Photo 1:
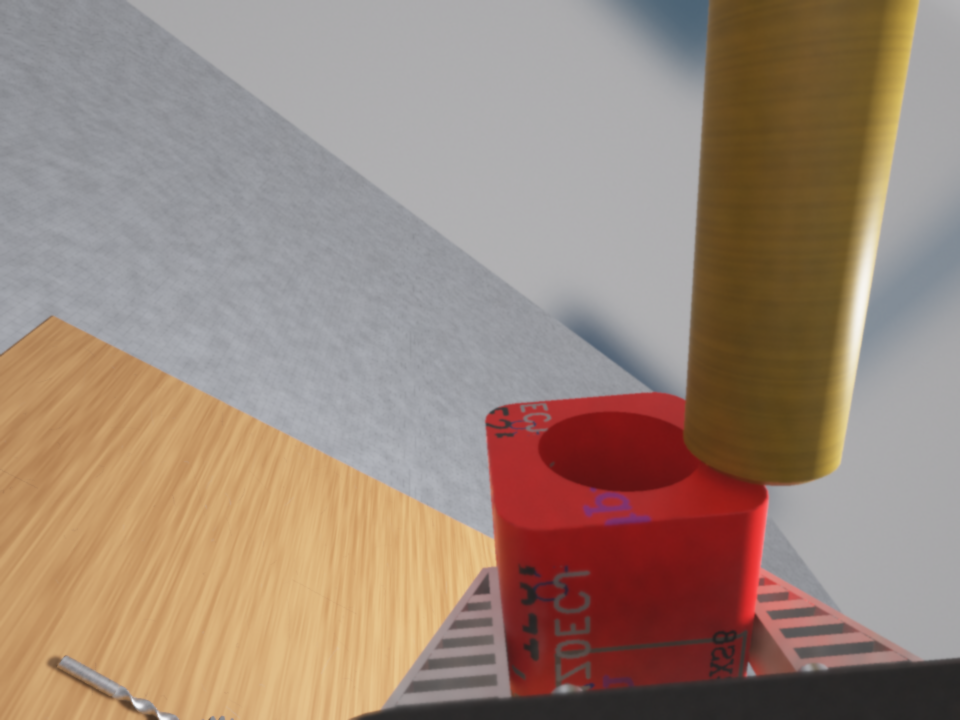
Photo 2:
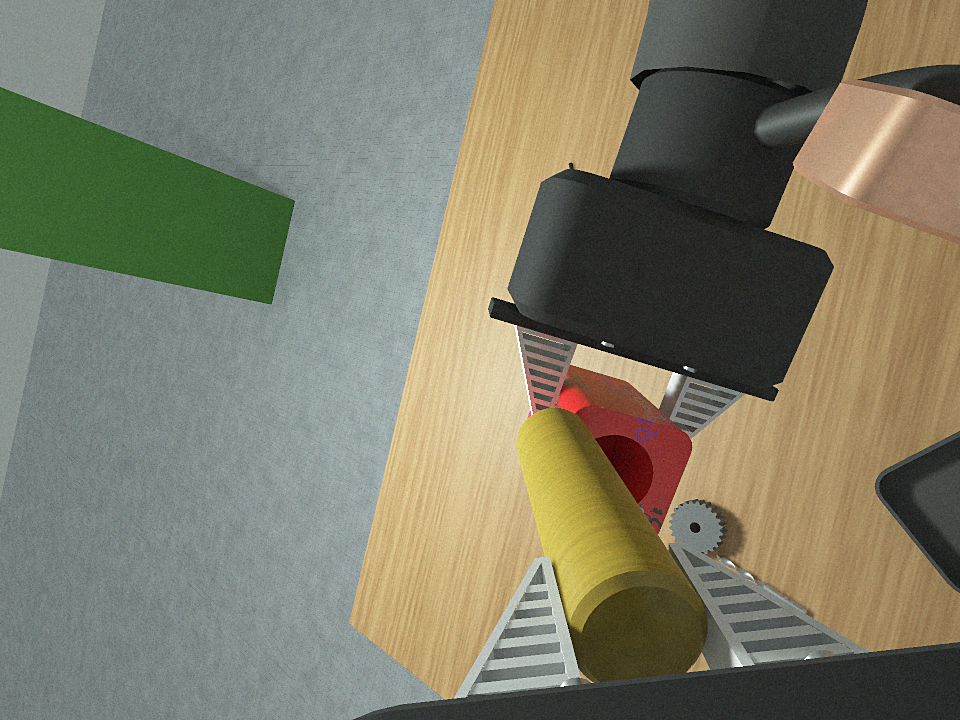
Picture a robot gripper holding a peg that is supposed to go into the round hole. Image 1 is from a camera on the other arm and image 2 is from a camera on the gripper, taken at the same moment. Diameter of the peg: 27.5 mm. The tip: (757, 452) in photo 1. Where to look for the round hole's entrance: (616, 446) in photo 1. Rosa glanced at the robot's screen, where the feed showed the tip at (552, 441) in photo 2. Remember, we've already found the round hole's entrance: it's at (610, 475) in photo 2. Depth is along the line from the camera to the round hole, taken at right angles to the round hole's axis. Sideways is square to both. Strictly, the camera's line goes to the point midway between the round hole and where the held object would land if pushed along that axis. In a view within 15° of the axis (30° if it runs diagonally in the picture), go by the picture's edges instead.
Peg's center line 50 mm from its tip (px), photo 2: (580, 504)
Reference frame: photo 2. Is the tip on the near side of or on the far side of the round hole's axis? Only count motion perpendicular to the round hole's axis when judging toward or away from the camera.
Near side
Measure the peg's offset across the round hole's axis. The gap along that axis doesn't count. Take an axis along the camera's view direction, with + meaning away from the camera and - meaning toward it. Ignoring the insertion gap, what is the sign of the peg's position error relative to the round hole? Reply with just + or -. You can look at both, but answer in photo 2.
-
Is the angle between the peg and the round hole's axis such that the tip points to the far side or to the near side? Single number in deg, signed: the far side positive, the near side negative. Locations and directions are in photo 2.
0
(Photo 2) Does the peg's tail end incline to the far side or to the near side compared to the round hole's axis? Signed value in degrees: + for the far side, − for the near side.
0
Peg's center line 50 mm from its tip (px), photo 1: (786, 188)
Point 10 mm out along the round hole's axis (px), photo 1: (617, 402)
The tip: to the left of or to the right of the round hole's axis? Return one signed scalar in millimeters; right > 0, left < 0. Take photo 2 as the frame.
-13
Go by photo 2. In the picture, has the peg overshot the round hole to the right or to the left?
It has overshot to the left.
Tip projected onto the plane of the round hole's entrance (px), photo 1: (757, 452)
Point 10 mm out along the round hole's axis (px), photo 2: (618, 487)
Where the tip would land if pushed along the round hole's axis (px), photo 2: (552, 441)
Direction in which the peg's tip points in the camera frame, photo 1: [0.07, 0.94, 0.34]
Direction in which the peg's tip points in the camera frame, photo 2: [-0.03, -0.21, 0.98]
